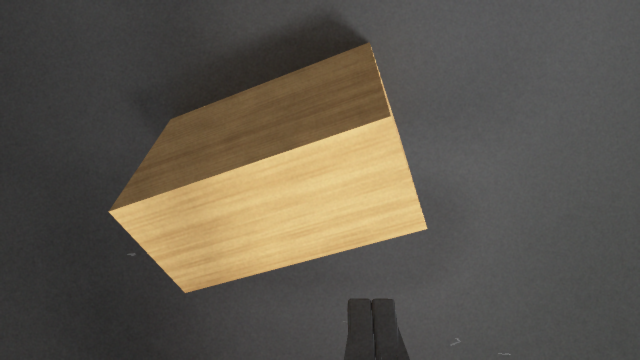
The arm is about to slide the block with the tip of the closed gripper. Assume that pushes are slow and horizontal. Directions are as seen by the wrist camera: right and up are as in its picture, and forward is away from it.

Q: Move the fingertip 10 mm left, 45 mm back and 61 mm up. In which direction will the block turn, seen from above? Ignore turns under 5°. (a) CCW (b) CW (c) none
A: a
